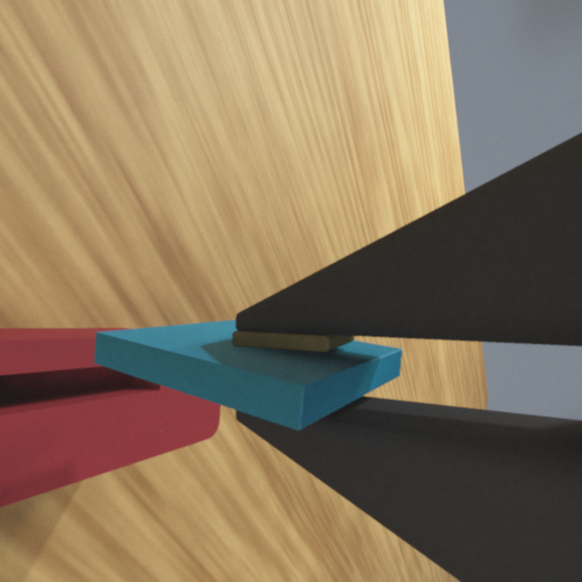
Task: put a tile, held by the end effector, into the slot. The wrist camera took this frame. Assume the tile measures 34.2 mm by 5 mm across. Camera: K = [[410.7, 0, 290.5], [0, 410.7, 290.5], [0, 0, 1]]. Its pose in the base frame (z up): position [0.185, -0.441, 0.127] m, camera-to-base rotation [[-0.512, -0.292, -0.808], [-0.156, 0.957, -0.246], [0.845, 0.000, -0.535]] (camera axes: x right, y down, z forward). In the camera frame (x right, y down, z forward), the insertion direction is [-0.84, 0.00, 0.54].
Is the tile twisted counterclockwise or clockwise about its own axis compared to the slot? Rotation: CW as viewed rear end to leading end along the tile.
Counterclockwise

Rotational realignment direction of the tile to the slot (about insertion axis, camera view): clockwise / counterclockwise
clockwise

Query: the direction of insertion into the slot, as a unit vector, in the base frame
[0.00, 0.00, -1.00]

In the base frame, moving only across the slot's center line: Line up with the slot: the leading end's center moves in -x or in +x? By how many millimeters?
0.3 mm +x

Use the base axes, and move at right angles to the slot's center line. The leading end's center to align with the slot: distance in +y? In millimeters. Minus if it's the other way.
11.6

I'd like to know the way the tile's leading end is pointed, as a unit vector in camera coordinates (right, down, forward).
[-0.84, -0.10, 0.54]

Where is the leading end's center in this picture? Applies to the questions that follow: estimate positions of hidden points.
[176, 337]

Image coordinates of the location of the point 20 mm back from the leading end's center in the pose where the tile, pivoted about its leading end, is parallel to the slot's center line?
[258, 344]

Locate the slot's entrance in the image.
[93, 383]

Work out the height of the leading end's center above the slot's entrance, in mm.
21.8

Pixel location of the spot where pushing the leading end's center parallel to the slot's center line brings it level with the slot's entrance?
[109, 331]

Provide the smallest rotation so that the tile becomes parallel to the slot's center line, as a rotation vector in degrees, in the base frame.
[5, 1, 0]

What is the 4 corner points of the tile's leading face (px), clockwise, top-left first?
[95, 331], [235, 319], [233, 341], [93, 362]

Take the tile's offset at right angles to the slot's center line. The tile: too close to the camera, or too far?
Too far

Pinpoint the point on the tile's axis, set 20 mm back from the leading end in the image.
[257, 355]
